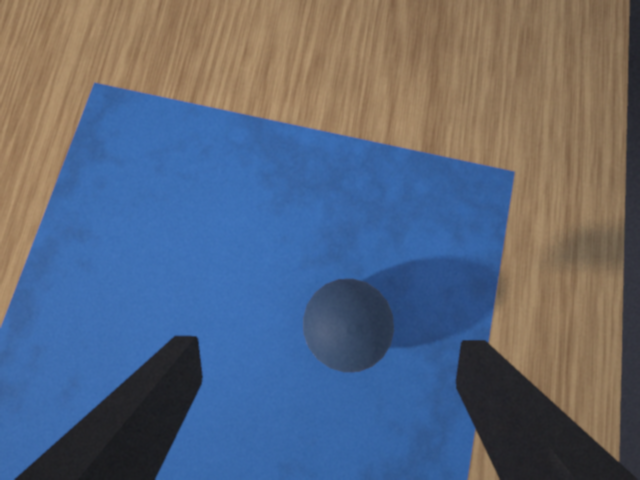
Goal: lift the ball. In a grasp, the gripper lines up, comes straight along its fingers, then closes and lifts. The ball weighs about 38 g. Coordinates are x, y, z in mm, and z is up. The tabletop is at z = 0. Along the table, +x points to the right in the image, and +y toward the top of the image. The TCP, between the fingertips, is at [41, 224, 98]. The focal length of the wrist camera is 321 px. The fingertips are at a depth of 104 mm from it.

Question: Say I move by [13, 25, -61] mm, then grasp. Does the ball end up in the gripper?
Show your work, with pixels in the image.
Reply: Open fingertips: [273, 284] and [432, 285]
Their height above the table: 37 mm
Way in: clear.
The fingers overlap it by 17 mm from their tips.
They meet a corner or a slope.
That's too steep for friction to hold.
Answer: No.

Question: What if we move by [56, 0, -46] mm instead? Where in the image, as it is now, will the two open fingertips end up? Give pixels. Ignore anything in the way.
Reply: [359, 338] and [541, 341]

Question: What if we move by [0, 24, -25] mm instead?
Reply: [227, 284] and [429, 287]

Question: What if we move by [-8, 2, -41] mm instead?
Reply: [218, 335] and [402, 338]

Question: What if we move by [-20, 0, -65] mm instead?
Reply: [211, 332] and [369, 335]

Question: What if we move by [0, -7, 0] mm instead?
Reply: [199, 382] and [459, 386]

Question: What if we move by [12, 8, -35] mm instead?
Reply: [260, 323] and [452, 326]

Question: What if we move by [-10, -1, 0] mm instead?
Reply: [168, 360] and [425, 364]
